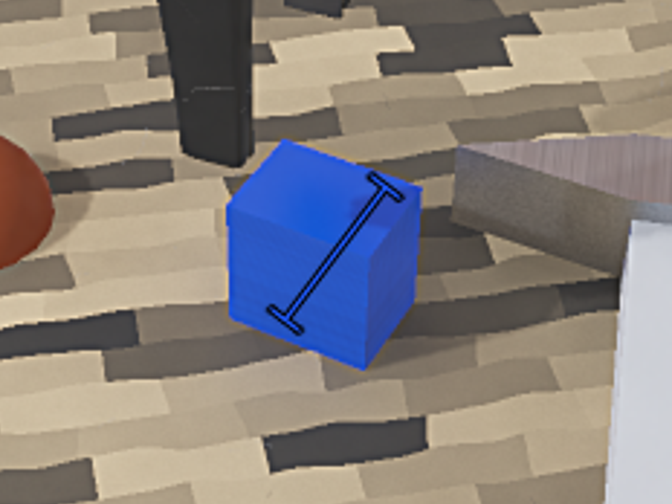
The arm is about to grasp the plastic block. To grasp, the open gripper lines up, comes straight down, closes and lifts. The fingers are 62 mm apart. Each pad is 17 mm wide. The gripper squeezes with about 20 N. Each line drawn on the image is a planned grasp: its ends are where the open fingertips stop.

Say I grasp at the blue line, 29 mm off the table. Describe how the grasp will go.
It's held firmly, and lifts cleanly.
